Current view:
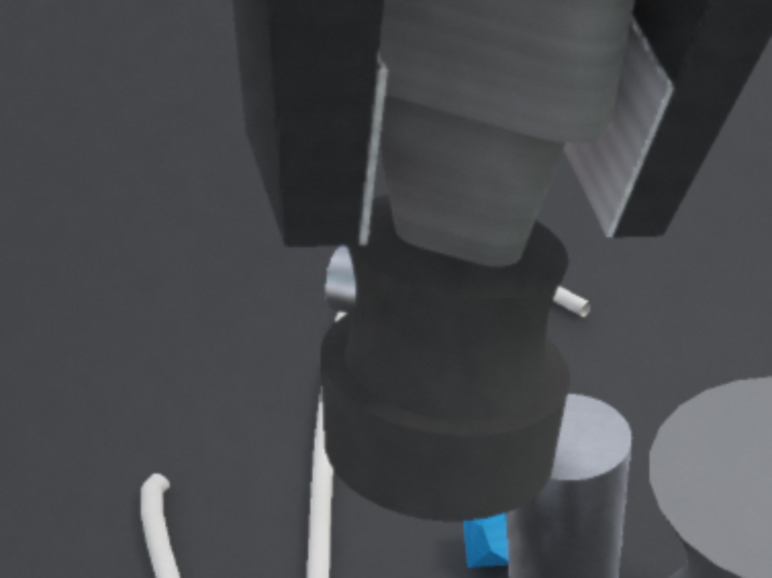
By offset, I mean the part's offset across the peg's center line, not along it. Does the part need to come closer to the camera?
No.
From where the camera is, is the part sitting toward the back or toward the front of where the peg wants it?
front
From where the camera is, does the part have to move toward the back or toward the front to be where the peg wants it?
back
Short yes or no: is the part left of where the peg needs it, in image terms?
Yes
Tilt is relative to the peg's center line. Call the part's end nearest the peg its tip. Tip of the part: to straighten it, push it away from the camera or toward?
Away
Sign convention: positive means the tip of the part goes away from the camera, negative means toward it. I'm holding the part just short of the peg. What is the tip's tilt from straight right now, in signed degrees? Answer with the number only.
-4
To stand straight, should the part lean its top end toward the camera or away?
toward
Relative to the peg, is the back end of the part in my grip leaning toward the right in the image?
Yes
